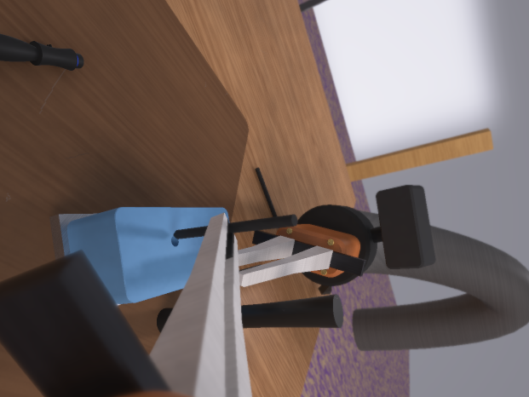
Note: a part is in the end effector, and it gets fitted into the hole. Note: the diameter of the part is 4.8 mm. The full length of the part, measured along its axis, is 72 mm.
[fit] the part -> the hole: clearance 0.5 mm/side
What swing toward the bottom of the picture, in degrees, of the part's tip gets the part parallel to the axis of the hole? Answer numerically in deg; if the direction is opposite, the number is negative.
3
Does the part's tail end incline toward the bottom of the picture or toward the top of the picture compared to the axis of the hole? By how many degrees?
3° down
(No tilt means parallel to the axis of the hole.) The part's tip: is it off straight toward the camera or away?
Away, by 9°.
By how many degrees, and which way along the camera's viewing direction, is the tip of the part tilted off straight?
9° away from the camera
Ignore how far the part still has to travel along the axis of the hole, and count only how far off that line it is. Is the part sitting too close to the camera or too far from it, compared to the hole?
Too close
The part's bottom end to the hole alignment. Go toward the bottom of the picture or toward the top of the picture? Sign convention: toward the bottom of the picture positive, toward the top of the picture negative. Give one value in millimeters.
3.2
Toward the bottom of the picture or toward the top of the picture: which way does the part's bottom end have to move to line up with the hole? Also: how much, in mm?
3.2 mm down
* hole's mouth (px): [175, 241]
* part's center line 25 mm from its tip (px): [209, 230]
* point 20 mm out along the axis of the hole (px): [205, 235]
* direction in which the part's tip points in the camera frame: [-0.79, 0.10, 0.60]
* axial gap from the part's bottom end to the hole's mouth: 1.7 mm
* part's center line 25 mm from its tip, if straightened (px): [213, 226]
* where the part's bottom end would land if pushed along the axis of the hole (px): [171, 235]
